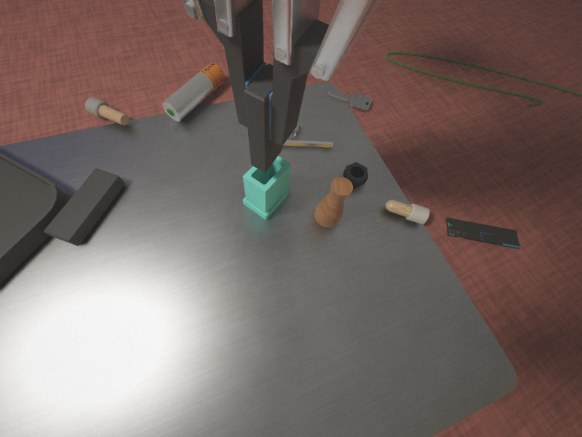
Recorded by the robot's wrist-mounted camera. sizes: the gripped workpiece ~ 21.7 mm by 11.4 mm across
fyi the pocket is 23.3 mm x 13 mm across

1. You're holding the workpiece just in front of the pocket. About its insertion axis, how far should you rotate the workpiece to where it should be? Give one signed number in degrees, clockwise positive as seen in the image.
+6°

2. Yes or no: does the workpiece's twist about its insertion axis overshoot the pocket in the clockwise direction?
No

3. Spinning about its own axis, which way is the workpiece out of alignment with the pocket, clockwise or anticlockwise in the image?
It's out anticlockwise.

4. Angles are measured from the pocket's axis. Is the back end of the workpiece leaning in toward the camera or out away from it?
toward

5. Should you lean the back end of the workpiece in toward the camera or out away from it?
away

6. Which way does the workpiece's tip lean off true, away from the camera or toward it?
Away
